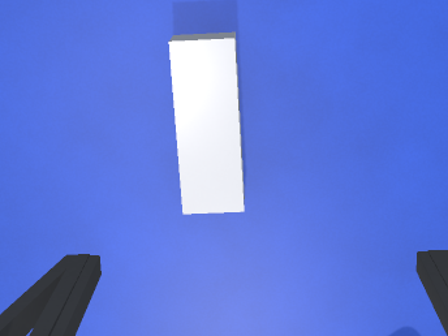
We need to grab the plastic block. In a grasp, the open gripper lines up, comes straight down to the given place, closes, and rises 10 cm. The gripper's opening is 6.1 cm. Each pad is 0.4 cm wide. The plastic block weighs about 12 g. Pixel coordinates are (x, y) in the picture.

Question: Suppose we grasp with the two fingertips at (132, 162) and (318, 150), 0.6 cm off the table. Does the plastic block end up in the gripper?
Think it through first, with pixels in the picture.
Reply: Way in: clear.
The fingers overlap it by 0.6 cm from their tips.
Width at the pads: 1.9 cm
Once gripped, the pads press on it head-on.
Weight: about 12 g
Center of mass: (208, 123), 1.2 cm horizontally from the middle of where it's gripped
The pads can hold that.
Answer: Yes.
